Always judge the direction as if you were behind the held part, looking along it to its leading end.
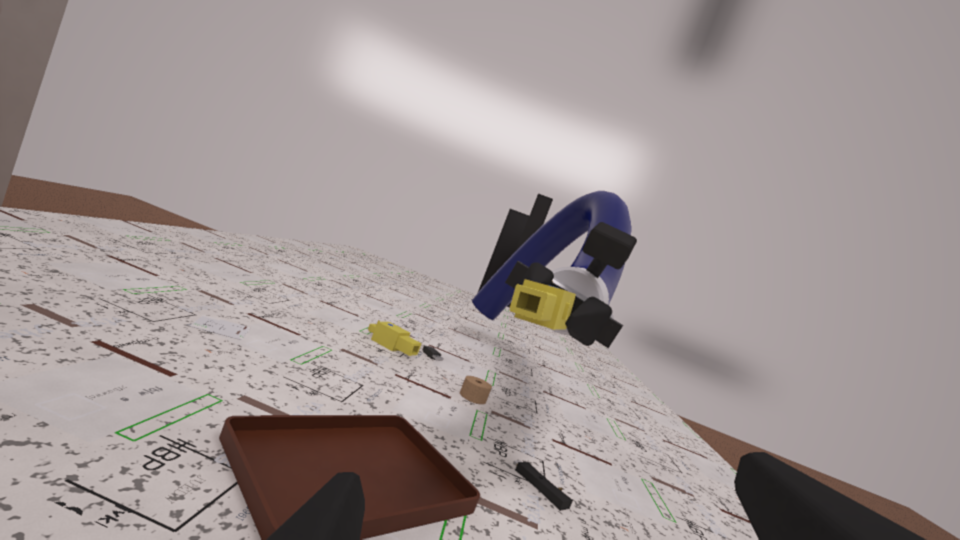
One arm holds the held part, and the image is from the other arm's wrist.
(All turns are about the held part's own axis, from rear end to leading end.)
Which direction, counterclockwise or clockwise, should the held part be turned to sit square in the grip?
Counterclockwise
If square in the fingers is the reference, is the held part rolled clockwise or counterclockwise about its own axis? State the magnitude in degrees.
16° clockwise
